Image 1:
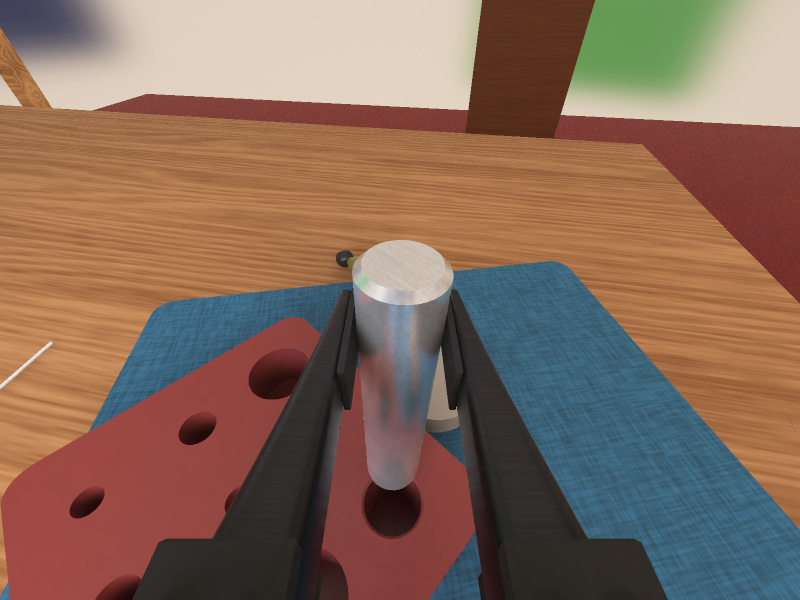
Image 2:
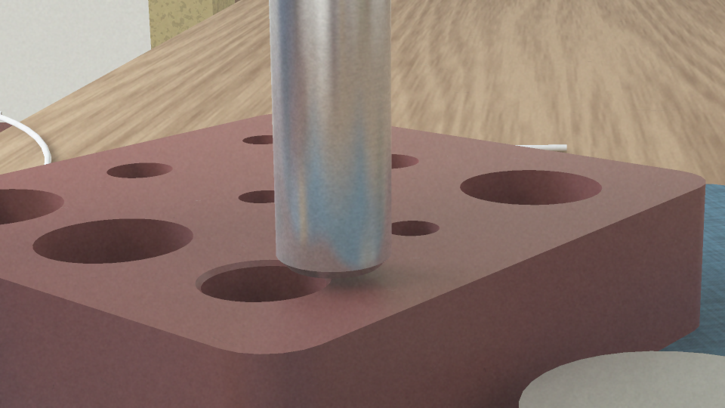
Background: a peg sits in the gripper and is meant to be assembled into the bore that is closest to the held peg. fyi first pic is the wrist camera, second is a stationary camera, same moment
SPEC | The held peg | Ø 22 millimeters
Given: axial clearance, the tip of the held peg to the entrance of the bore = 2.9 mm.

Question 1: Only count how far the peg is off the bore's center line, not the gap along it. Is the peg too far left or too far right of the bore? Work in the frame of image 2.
right
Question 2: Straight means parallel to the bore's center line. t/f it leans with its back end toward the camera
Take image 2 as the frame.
true
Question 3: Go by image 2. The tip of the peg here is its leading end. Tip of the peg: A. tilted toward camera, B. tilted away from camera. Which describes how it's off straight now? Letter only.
B
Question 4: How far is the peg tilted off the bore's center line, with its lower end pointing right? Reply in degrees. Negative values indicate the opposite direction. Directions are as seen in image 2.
-0.6
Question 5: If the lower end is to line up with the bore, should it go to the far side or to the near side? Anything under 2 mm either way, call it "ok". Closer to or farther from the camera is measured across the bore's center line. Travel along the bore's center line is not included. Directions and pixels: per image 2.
ok
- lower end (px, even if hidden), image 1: x=392, y=464
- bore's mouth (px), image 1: x=392, y=501
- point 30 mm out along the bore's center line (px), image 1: x=391, y=474
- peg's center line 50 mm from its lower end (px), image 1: x=395, y=405
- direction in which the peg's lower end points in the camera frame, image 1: [-0.04, 0.73, 0.68]
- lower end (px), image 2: x=334, y=262
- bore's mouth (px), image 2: x=263, y=279
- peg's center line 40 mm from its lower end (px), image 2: x=330, y=54
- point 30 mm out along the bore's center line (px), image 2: x=257, y=125
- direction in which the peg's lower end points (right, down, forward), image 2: [0.01, 0.96, 0.29]
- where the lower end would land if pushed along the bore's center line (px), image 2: x=334, y=276
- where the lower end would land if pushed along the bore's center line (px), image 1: x=392, y=466
